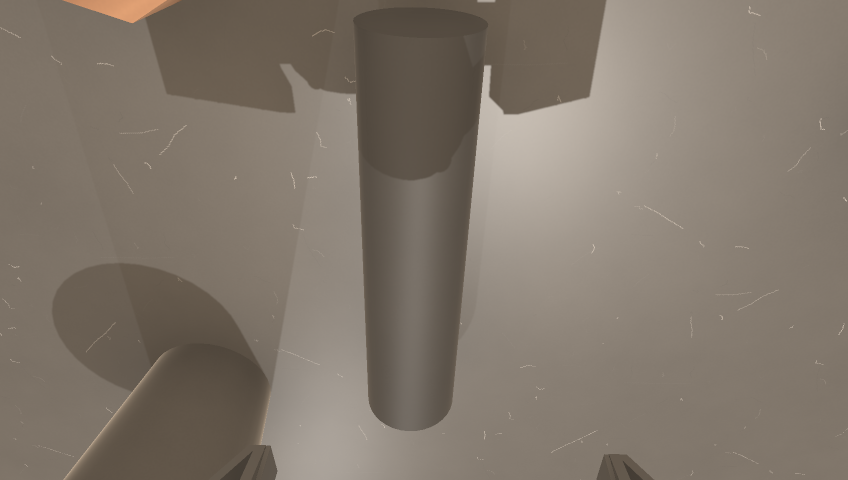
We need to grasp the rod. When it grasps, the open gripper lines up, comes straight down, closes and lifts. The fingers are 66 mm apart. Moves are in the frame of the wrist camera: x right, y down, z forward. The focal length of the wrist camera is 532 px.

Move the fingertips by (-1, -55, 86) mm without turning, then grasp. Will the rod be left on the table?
No

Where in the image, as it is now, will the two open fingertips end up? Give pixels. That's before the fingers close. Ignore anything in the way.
(336, 211) and (517, 214)
